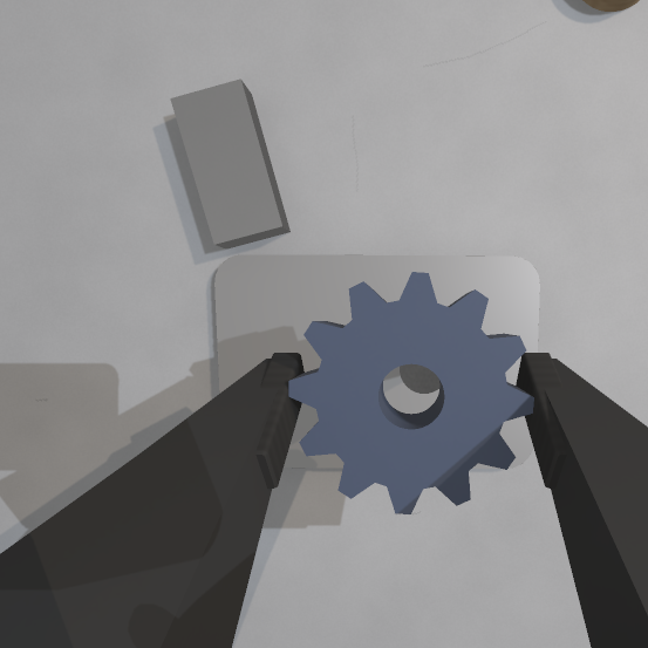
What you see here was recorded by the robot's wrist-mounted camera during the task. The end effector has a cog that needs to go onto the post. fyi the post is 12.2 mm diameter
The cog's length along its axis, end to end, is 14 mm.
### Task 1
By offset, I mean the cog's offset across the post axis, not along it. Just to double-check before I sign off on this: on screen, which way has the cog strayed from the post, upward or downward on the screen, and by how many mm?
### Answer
Downward, 2.9 mm
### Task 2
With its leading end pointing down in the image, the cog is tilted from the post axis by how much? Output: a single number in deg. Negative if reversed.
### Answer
0
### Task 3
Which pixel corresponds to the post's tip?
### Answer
(424, 369)
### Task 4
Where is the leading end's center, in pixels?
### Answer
(411, 386)
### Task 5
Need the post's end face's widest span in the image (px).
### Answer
49 px
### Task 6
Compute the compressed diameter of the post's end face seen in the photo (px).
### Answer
49 px
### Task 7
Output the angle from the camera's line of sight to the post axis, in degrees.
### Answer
7°
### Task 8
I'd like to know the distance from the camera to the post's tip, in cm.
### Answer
10.7 cm
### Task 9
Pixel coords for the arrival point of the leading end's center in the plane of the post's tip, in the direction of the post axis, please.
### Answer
(411, 381)
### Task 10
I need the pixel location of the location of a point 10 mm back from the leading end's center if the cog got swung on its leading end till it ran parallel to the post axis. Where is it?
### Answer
(411, 393)
